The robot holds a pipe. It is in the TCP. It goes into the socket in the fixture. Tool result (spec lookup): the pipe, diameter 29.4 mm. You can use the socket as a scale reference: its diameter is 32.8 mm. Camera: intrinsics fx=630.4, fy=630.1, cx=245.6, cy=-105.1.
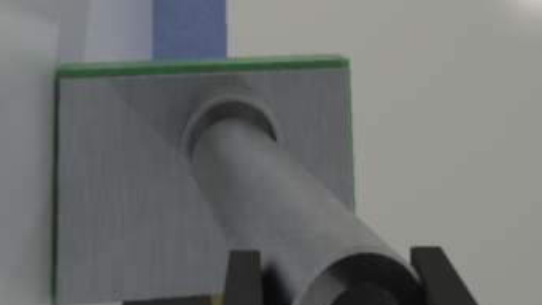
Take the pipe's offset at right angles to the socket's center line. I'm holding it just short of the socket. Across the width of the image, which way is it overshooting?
To the left.
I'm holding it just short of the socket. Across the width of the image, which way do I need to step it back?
To the right.
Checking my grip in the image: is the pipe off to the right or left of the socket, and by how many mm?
Left, 1.8 mm
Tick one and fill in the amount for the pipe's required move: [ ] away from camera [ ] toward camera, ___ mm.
Toward camera, 2.2 mm
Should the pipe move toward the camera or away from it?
toward
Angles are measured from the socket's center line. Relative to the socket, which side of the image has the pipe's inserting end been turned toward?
Left
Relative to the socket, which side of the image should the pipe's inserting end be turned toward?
Right
